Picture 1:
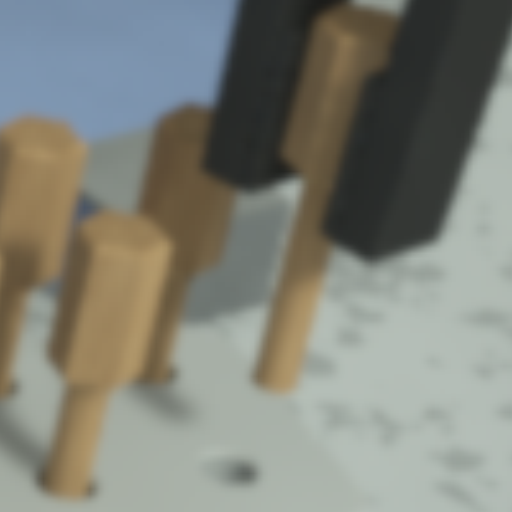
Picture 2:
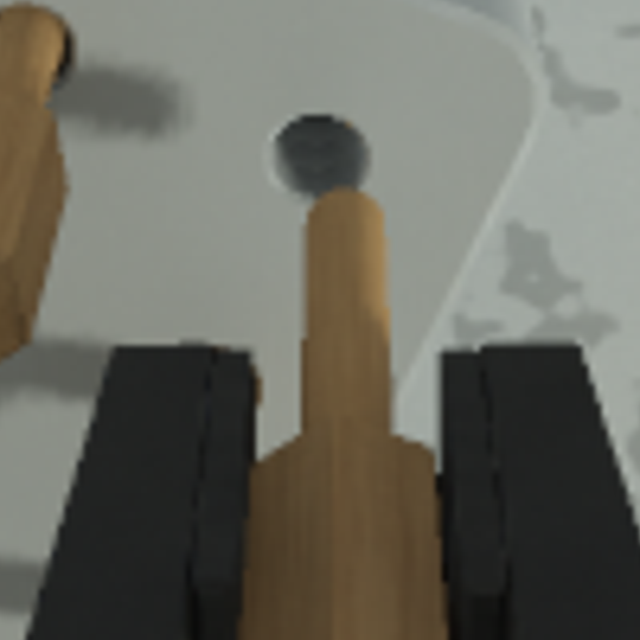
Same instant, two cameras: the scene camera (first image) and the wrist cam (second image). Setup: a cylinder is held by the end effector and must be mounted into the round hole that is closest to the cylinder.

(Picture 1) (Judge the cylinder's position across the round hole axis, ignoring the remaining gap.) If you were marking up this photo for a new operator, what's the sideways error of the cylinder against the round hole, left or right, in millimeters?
Right, 2 mm
